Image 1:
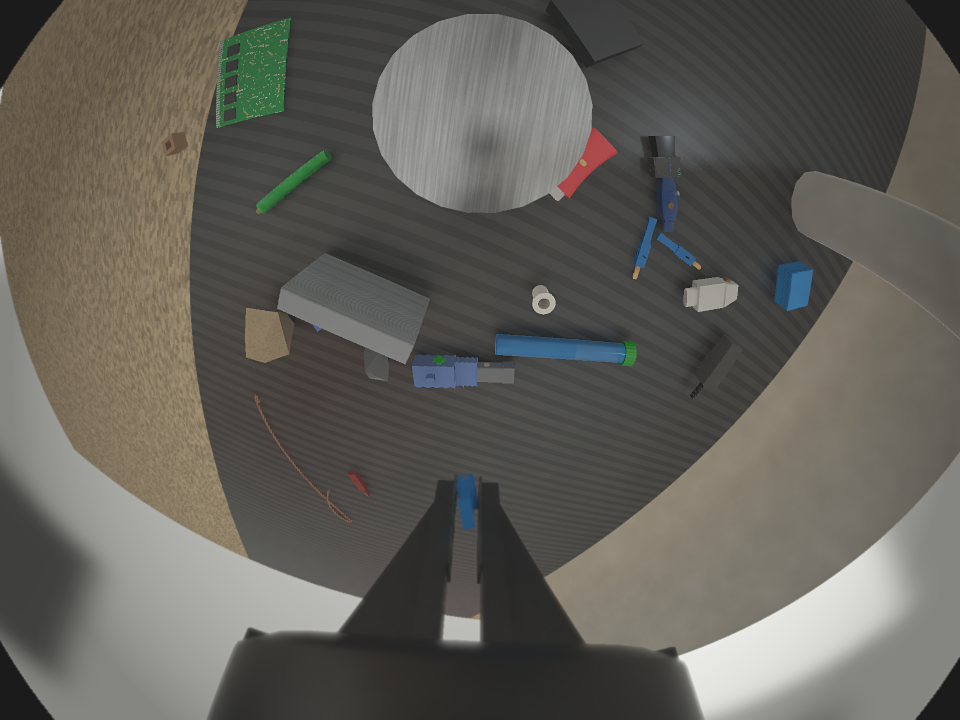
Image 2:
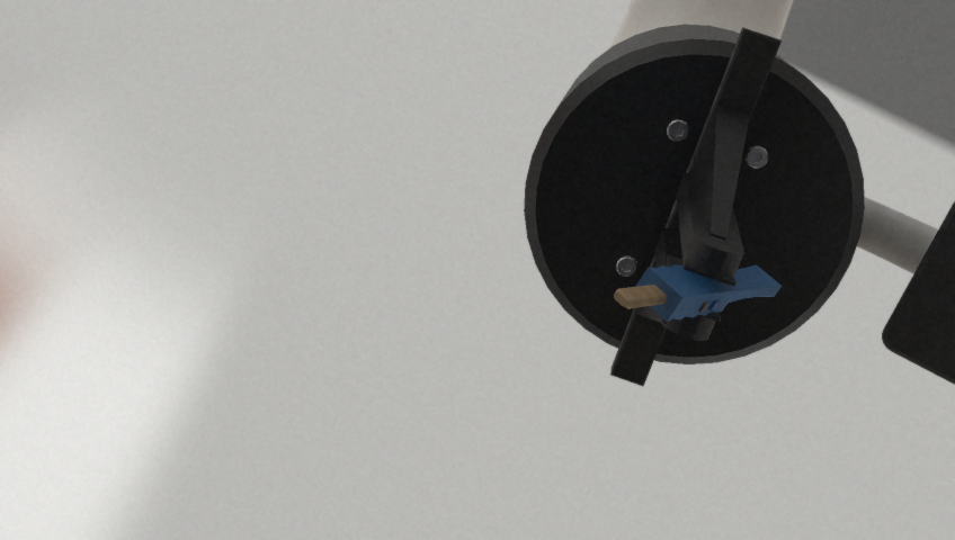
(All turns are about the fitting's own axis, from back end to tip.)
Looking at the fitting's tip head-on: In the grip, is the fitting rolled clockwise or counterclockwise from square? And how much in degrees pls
Clockwise, 13 degrees
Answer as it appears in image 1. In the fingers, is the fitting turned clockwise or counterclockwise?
Counterclockwise
